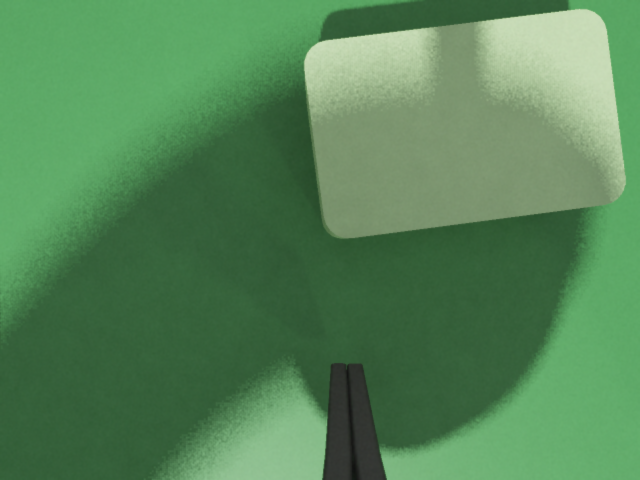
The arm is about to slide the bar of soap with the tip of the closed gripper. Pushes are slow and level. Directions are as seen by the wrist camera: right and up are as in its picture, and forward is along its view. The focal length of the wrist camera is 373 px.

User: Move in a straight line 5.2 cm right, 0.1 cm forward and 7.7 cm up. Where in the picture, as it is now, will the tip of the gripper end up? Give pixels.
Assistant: (517, 124)

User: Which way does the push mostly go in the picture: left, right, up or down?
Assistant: up

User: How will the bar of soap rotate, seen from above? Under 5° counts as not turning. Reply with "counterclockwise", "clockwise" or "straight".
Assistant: counterclockwise

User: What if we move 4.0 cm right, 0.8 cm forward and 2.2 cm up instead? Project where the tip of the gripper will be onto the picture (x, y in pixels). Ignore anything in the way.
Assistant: (468, 302)
